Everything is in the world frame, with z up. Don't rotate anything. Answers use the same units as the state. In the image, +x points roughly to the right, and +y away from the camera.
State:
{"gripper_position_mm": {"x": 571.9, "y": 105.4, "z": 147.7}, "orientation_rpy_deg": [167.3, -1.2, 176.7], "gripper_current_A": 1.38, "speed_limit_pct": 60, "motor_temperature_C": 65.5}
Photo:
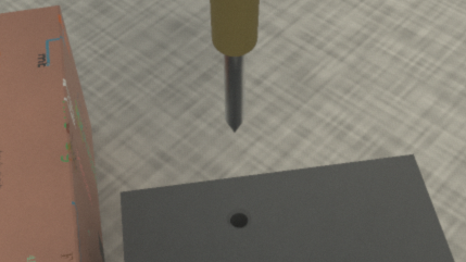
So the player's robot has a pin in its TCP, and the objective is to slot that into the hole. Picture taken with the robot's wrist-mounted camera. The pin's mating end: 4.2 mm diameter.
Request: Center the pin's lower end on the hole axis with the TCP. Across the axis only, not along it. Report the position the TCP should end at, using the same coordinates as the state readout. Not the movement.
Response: {"x": 572.3, "y": 104.9, "z": 147.7}

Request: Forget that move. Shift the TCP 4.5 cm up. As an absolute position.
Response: {"x": 571.9, "y": 105.4, "z": 192.7}
